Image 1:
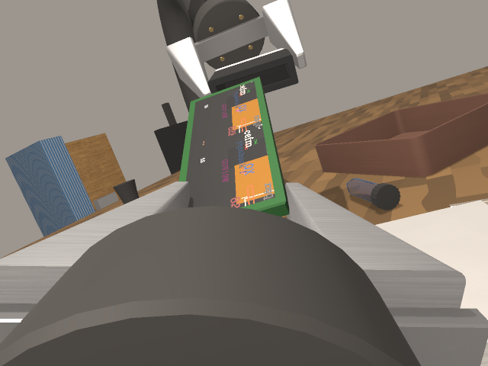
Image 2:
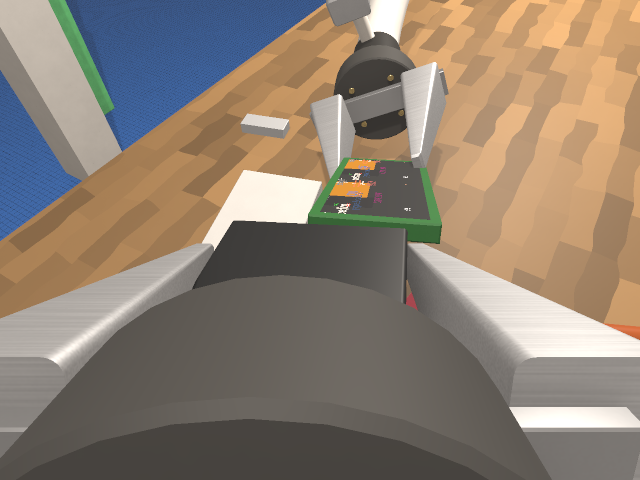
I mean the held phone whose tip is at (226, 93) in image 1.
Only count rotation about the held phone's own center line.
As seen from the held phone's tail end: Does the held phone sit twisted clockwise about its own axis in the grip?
no
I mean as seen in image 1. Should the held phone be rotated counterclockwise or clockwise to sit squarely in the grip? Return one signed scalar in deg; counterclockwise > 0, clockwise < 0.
-20
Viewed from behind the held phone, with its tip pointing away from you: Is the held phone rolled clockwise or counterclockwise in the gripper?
counterclockwise
